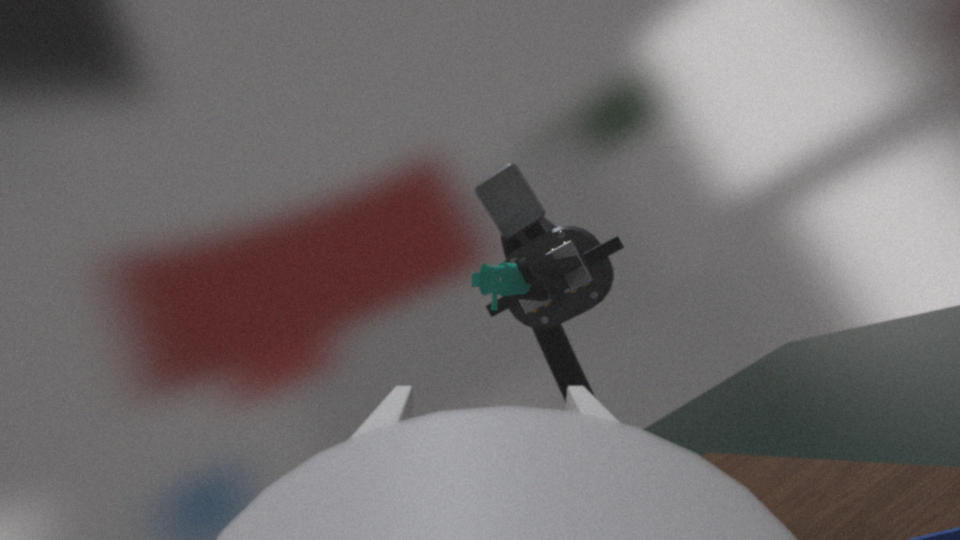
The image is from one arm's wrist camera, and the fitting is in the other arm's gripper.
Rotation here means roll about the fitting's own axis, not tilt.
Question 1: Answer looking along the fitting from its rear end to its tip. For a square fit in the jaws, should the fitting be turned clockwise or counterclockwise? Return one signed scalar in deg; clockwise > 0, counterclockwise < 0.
29
